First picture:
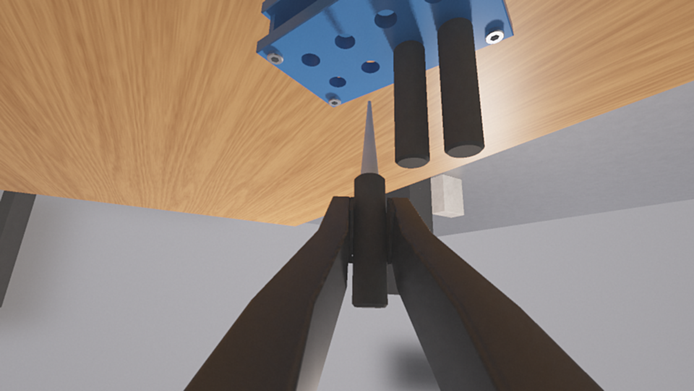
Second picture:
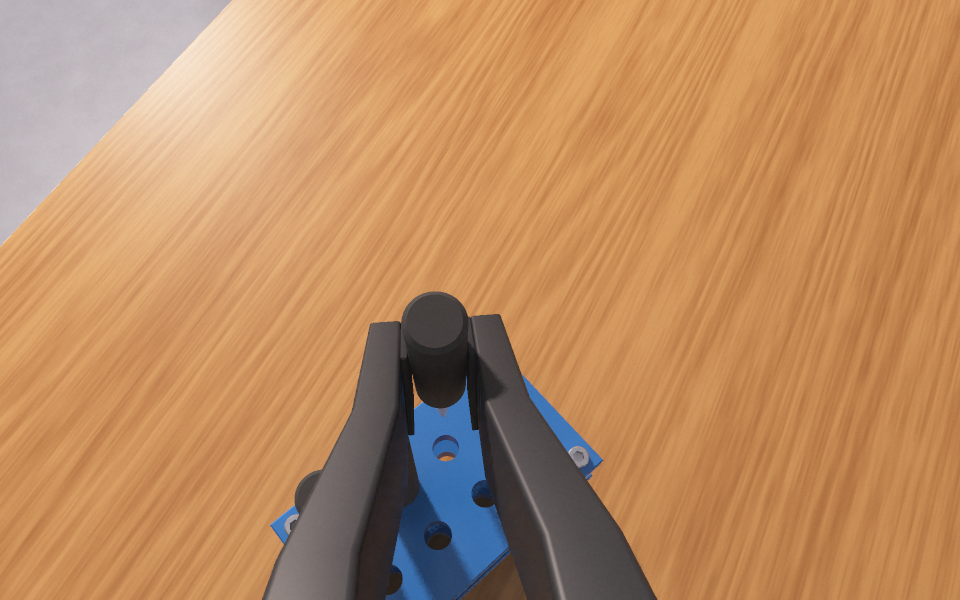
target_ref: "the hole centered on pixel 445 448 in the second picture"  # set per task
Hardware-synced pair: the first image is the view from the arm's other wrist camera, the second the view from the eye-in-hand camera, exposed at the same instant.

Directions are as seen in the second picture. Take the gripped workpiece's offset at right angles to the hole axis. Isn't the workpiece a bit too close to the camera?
No

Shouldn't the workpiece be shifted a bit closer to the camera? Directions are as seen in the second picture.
Yes

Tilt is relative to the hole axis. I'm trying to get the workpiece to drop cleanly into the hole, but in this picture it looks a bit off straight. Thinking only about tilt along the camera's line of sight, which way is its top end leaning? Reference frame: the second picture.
Toward the camera

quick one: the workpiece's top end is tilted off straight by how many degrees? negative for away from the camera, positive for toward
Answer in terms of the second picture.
+5.8°

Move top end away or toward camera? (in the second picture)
away
